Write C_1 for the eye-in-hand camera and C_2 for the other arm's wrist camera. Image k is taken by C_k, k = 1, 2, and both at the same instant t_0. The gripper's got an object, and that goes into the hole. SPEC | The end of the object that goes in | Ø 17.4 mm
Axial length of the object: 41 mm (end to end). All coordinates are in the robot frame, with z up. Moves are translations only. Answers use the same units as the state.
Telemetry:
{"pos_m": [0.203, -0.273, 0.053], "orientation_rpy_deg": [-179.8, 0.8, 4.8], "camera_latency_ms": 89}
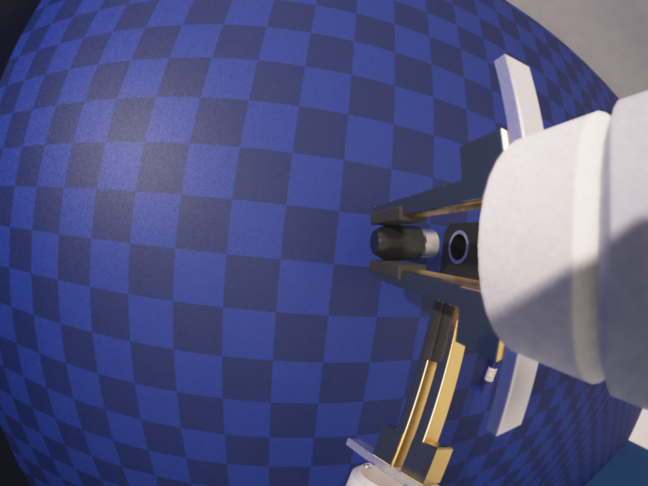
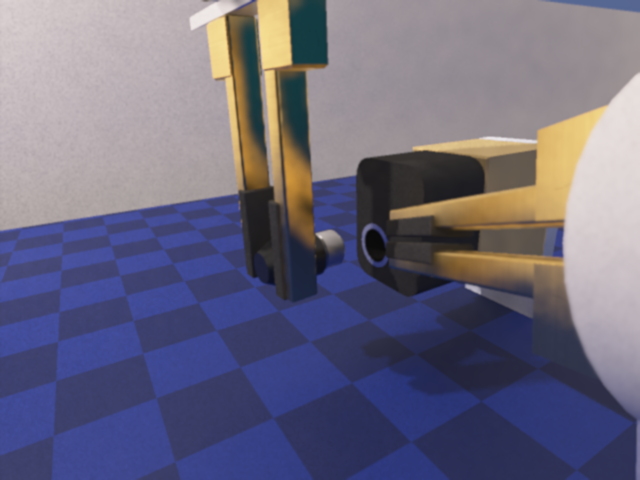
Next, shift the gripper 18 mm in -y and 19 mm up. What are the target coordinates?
[0.203, -0.291, 0.072]
